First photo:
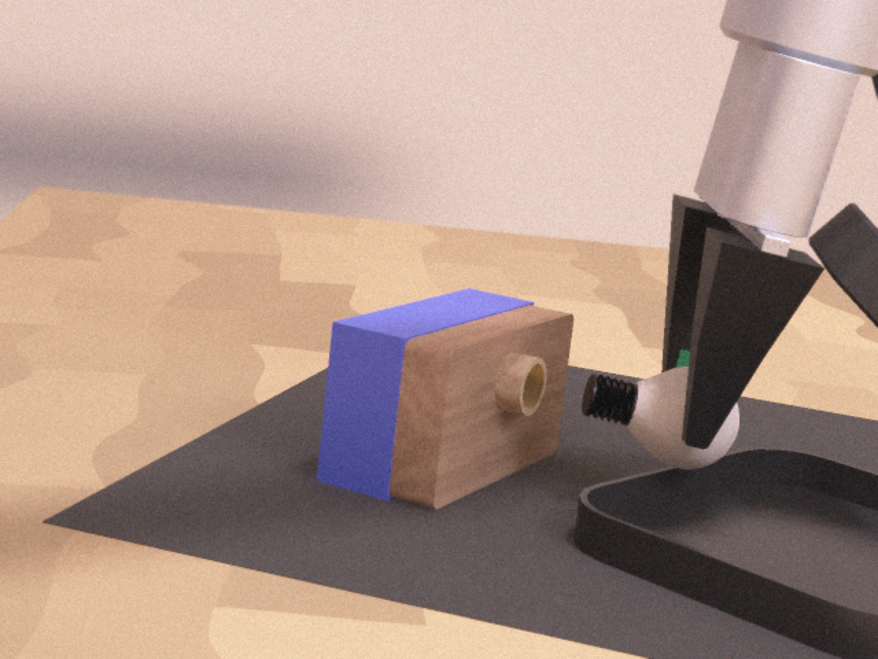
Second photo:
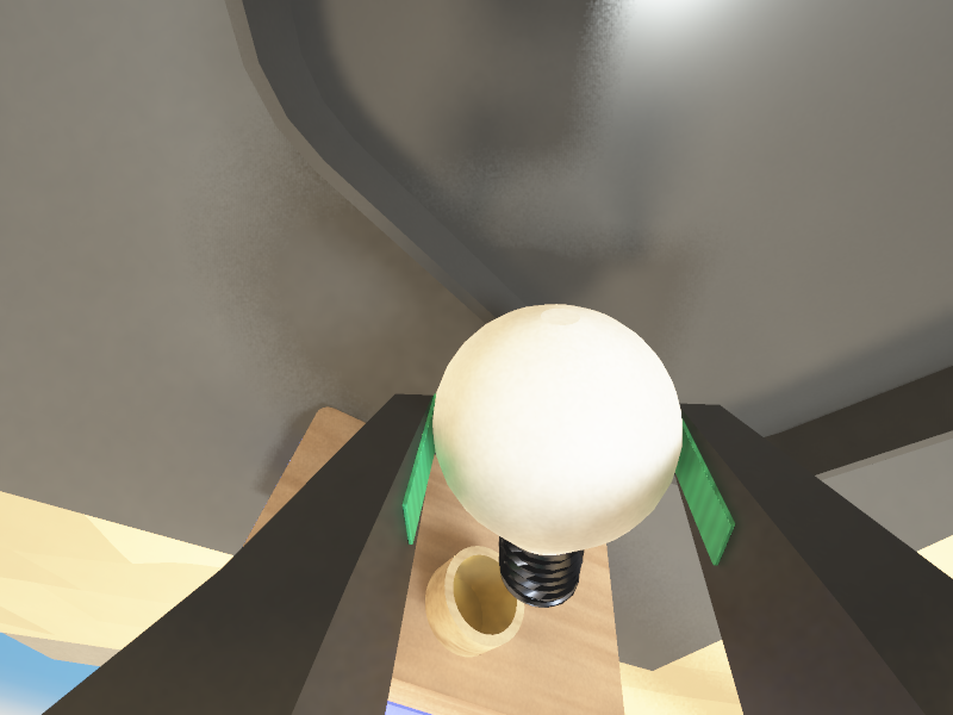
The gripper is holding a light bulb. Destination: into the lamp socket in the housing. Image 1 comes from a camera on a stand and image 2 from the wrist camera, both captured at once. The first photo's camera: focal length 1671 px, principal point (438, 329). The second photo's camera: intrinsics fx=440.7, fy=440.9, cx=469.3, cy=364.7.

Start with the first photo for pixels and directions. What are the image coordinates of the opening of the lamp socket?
(533, 387)
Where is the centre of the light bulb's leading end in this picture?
(587, 394)
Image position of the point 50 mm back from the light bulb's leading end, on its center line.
(714, 424)
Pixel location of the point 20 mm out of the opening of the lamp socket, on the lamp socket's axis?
(581, 398)
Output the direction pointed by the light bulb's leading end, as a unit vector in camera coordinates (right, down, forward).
[-0.97, -0.23, -0.11]
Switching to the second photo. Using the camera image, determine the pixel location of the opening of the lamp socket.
(485, 592)
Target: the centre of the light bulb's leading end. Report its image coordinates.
(538, 570)
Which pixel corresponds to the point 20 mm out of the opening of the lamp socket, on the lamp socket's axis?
(532, 564)
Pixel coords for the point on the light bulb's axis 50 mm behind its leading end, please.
(555, 367)
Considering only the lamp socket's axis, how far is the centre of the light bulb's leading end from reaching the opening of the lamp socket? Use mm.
22 mm
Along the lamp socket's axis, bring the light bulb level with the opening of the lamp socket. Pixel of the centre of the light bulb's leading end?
(484, 602)
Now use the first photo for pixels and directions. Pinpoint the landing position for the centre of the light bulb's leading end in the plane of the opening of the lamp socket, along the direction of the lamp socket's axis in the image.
(534, 381)
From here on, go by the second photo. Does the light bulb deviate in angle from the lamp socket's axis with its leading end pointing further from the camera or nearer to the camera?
further
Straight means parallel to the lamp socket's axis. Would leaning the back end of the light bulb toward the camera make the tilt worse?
Yes
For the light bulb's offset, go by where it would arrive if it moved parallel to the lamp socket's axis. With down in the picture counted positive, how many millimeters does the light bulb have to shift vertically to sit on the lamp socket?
-2 mm
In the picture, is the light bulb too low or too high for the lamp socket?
It's too low in the picture.
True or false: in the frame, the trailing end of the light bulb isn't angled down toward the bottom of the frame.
True
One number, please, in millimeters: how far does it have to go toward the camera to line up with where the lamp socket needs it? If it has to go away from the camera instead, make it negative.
-2 mm
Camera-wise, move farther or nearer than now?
Farther
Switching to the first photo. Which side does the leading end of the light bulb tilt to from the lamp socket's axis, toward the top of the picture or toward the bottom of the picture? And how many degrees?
0 degrees
